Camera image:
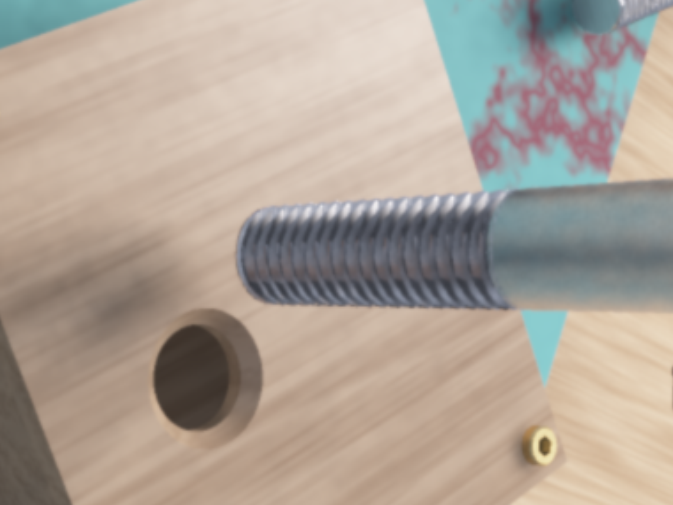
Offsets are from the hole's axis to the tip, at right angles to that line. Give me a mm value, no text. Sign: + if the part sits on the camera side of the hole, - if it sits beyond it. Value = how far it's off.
-1.6
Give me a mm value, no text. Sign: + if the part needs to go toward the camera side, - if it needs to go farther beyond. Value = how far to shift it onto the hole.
1.6
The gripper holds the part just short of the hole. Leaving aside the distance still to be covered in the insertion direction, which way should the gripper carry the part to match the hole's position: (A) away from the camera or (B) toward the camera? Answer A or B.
B
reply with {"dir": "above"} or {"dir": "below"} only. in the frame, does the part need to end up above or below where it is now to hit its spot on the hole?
{"dir": "below"}
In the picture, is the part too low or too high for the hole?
It's too high in the picture.
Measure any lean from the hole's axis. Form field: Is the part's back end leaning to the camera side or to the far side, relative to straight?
The back end leans 5.4° to the far side.
